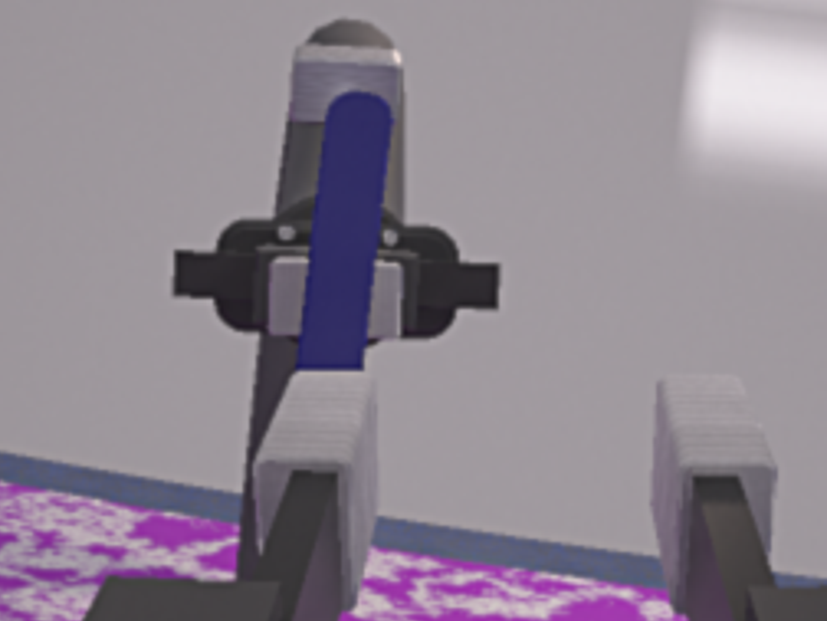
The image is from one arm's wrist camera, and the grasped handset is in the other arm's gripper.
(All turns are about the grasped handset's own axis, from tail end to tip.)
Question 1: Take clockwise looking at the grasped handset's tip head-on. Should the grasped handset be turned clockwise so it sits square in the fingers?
No
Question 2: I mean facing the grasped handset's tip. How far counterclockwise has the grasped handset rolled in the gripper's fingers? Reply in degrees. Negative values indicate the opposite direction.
-4
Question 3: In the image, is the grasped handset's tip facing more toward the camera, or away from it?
Toward
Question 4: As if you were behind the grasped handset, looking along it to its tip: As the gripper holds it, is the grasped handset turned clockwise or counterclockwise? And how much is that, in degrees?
4° counterclockwise
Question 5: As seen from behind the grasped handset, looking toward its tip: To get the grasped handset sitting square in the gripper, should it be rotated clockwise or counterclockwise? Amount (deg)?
4° clockwise
